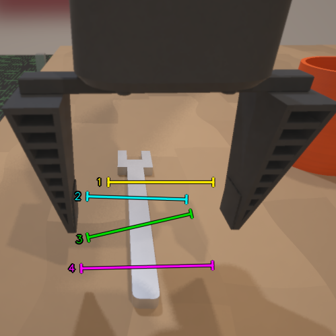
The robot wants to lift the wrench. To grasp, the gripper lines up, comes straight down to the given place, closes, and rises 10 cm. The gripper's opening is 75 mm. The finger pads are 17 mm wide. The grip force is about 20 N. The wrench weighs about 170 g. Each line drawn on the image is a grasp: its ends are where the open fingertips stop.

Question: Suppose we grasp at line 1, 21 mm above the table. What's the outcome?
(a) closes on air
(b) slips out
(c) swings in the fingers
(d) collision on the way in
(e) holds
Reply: a
